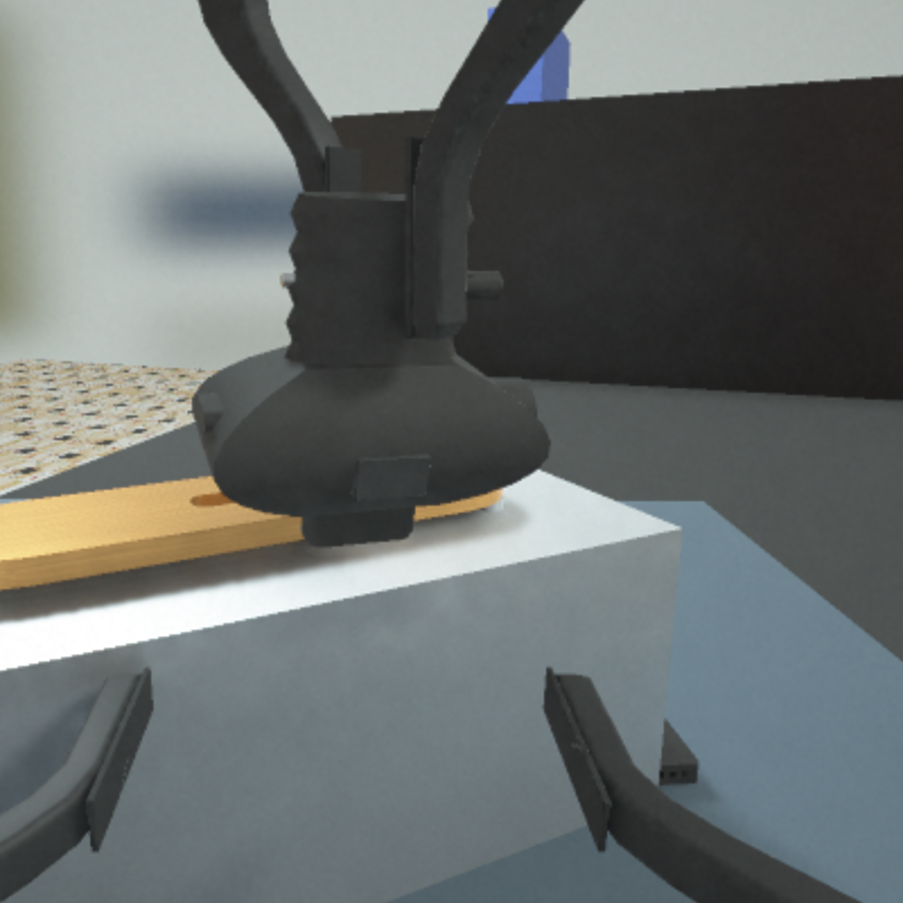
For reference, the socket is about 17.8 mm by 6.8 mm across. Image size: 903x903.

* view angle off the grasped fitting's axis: 60°
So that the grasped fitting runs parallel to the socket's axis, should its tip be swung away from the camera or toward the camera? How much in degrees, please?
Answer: toward, 10°
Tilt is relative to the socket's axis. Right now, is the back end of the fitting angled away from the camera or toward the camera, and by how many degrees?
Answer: Toward the camera, 10 degrees
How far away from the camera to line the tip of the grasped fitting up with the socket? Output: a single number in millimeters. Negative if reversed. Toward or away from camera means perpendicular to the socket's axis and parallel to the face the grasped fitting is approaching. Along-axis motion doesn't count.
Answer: 22.5
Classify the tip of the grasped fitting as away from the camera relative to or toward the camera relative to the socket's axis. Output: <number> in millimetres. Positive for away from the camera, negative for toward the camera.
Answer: -22.5
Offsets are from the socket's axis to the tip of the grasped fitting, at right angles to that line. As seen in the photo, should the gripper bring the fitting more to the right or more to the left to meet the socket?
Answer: It should bring it more to the left.
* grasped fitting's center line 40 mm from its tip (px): (380, 263)
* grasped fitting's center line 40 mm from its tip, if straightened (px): (355, 257)
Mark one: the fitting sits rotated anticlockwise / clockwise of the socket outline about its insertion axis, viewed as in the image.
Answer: clockwise
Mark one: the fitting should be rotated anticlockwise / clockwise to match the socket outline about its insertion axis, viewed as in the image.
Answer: anticlockwise
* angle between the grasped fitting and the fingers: 10°
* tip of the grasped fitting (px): (357, 534)
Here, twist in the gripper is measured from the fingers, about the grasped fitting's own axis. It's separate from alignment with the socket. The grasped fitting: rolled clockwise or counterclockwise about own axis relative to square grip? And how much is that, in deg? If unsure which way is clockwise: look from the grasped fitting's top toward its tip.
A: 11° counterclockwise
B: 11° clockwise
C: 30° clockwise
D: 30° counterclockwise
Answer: C
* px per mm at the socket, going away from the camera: 1.8
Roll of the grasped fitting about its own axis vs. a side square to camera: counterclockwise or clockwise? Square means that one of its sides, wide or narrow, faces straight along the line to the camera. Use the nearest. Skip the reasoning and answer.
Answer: counterclockwise
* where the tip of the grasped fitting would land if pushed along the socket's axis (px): (357, 539)
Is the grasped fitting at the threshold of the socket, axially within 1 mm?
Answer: yes
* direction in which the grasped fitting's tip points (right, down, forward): [-0.07, 0.92, 0.38]
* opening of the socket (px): (241, 495)
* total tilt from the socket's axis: 10°
